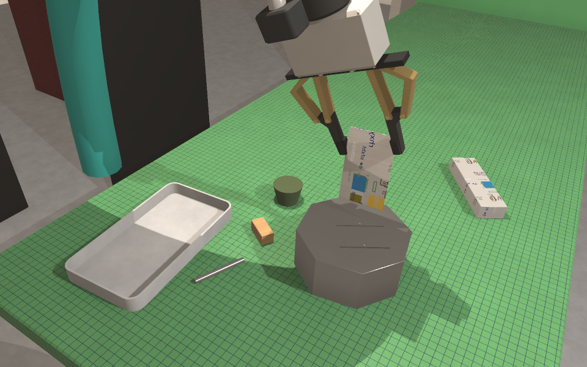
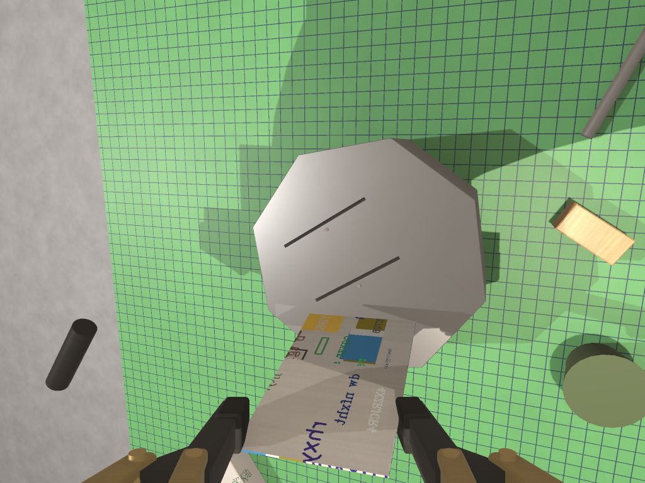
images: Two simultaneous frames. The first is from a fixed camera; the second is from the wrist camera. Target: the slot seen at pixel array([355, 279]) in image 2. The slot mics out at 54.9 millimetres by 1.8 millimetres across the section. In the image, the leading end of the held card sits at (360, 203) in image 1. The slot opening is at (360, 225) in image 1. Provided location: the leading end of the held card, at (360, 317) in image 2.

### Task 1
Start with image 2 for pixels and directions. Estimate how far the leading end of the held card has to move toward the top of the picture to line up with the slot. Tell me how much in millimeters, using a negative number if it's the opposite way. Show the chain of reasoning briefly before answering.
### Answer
Tip at (360, 317), slot at (355, 279)
Gap along the axis ≈ 20.3 mm
Pushed straight in, it lands at (370, 304)
Its miss has a component of 22.7 px toward the bottom of the picture
Scale that way ≈ 1.75 px/mm
Offset = 22.7 / 1.75 = 13.0 mm
=> 13.0
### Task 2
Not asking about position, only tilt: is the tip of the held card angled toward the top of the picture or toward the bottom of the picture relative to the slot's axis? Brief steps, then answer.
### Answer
Tip at (360, 317)
50 mm back along its center line: (335, 387)
If it were straight, that would be at (327, 363)
The difference has a component of 24.1 px toward the bottom of the picture
At about 2.29 px/mm, that's 24.1 / 2.29 = 10.5 mm
Its rear end leans asin(10.5 / 50) = 12° that way, so its tip points toward the top of the picture
=> Up
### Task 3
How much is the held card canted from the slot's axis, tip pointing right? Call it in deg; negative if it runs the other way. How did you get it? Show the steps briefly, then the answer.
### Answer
Tip at (360, 317)
50 mm back along its center line: (335, 387)
If it were straight, that would be at (327, 363)
The difference has a component of 6.6 px right
At about 2.42 px/mm, that's 6.6 / 2.42 = 2.7 mm
Its rear end leans asin(2.7 / 50) = 3° that way, so its tip points left
=> -3
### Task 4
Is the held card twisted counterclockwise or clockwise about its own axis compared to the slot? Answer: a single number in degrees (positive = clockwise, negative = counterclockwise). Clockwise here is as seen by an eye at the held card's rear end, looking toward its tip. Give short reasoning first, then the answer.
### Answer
Across its tip, its midline runs from (312, 314) to (412, 321)
Matched to the slot, that would run from (321, 335) to (404, 298)
So it's rolled about 30° clockwise
=> 30
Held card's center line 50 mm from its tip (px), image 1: (367, 163)
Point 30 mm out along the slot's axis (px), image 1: (363, 205)
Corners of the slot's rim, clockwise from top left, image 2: (315, 298), (397, 256), (399, 259), (317, 301)
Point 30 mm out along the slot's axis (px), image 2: (338, 297)
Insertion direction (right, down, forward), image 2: [0.34, -0.20, 0.92]
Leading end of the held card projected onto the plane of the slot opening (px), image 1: (358, 217)
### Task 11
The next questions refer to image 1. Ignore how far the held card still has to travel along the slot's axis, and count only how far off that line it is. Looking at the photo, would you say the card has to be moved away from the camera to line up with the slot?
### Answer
No
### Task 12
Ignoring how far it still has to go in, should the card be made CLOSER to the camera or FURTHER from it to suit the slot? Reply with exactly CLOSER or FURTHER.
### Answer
CLOSER
